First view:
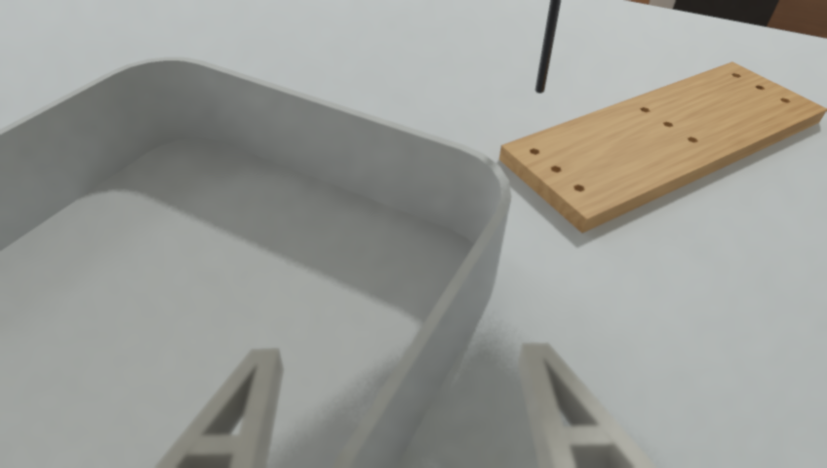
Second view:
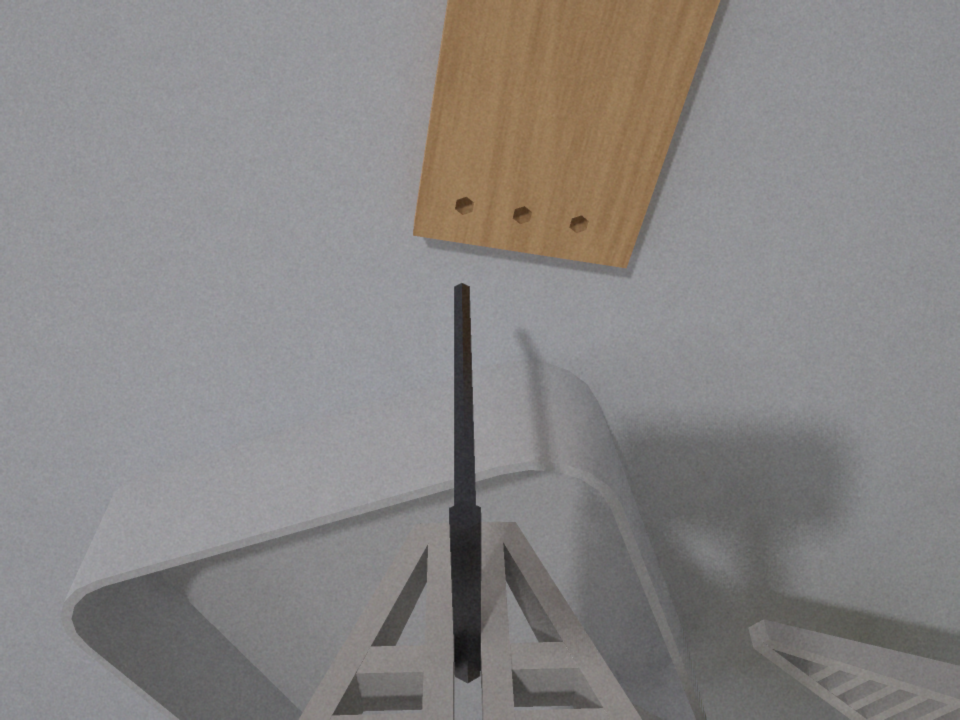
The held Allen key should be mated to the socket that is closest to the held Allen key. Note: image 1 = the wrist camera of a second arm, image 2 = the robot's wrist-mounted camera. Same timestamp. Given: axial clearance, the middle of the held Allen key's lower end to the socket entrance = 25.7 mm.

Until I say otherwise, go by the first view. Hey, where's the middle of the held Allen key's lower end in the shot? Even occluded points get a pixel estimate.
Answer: (539, 91)
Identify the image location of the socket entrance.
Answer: (534, 151)
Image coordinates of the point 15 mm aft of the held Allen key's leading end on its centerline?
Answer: (547, 49)
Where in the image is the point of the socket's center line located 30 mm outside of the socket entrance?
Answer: (550, 77)
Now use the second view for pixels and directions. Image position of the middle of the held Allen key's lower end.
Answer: (461, 289)
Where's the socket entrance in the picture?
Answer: (464, 205)
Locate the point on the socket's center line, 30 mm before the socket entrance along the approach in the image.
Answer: (466, 286)
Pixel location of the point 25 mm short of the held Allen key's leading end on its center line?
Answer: (463, 383)
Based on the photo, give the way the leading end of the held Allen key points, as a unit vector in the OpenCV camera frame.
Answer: [-0.03, -0.64, 0.77]
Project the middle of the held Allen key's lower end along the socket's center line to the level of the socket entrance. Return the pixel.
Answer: (460, 221)
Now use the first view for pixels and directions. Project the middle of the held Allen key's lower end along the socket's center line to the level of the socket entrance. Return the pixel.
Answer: (526, 154)
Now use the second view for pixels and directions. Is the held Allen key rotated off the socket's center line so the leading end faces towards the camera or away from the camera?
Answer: Towards
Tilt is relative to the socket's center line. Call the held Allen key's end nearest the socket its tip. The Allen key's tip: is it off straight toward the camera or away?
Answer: Toward, by 2°.
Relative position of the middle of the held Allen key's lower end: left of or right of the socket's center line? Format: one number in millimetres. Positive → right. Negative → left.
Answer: -0.8
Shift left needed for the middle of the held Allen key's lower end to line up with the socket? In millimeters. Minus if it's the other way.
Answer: -0.8
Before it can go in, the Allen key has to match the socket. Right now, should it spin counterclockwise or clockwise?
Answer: clockwise
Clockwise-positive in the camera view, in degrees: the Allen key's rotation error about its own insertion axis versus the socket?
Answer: -11°
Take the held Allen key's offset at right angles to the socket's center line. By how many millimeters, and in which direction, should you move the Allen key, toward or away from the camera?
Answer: 3.4 mm toward the camera
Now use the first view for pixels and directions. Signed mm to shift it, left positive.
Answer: -2.5 mm
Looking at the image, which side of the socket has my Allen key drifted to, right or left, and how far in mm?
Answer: Left, 2.5 mm
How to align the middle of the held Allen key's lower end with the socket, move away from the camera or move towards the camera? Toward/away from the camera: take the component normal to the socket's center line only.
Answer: Away
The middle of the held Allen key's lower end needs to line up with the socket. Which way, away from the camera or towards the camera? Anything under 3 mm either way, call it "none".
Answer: none
